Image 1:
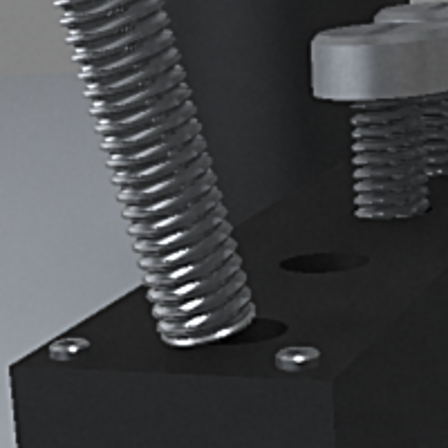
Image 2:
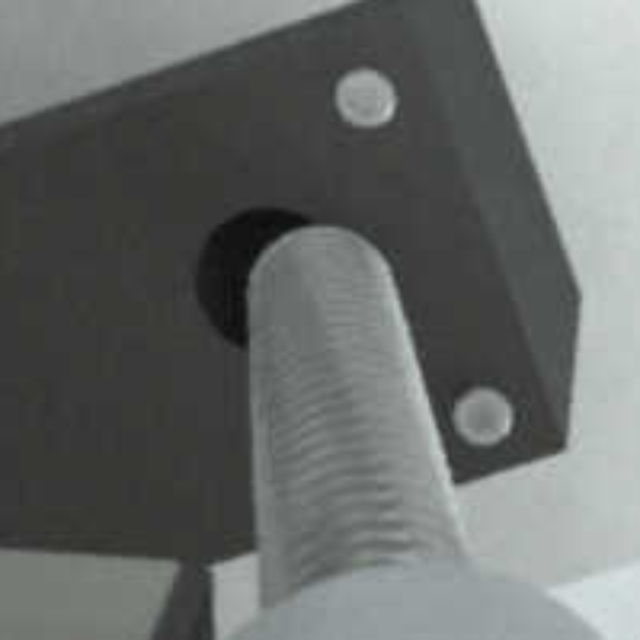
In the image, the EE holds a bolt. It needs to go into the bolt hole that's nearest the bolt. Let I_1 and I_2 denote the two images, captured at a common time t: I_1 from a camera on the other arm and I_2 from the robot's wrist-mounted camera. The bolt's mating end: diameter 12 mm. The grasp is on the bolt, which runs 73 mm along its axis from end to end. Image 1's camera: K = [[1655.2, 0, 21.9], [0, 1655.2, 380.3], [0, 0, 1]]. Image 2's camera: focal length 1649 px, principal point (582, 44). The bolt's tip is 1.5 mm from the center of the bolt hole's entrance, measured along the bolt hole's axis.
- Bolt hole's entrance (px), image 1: (235, 330)
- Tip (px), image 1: (209, 327)
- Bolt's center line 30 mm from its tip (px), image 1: (136, 90)
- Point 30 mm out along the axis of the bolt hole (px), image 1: (220, 81)
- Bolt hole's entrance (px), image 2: (270, 281)
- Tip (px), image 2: (320, 291)
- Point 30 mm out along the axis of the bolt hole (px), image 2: (171, 409)
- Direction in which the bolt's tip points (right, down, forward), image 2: [-0.21, -0.21, 0.95]
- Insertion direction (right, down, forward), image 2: [0.03, -0.13, 0.99]
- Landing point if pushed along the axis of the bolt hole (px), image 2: (323, 286)
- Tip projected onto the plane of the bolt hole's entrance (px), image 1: (210, 339)

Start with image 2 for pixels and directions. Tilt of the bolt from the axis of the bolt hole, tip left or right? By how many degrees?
Left, 14°

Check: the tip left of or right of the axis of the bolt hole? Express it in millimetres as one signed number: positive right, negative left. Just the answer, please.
4.4

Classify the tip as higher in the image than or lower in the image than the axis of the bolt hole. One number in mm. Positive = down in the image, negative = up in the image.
0.4

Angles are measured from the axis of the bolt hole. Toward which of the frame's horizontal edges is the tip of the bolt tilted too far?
Toward the top edge

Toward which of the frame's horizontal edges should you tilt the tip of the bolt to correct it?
Toward the bottom edge
